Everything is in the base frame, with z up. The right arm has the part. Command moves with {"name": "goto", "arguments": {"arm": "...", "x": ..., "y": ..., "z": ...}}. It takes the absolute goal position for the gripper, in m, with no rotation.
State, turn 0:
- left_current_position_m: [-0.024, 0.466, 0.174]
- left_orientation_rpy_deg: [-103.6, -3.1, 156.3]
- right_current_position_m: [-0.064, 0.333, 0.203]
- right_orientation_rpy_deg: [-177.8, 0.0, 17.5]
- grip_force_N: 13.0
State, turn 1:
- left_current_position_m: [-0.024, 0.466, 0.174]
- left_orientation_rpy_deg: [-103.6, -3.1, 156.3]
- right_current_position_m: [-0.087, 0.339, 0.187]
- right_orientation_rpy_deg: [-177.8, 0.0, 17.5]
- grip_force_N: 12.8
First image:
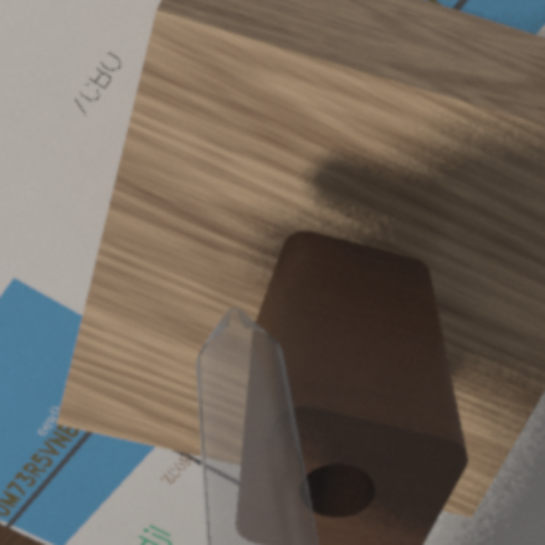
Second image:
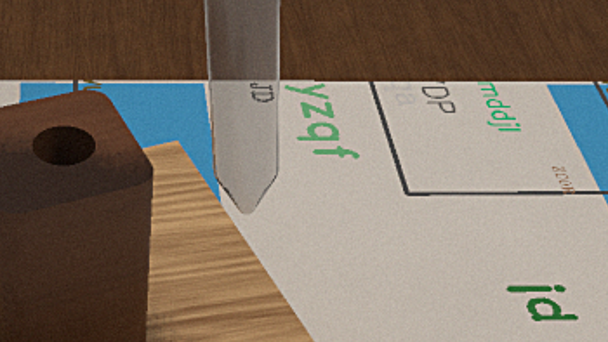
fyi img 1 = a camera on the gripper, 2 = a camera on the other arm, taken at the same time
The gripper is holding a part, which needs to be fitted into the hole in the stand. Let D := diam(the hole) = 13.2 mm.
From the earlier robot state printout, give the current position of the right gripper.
[-0.087, 0.339, 0.187]
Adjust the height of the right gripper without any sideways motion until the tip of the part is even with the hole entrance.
{"name": "goto", "arguments": {"arm": "right", "x": -0.087, "y": 0.339, "z": 0.187}}
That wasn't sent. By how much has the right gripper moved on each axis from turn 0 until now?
[-0.023, 0.006, -0.016]
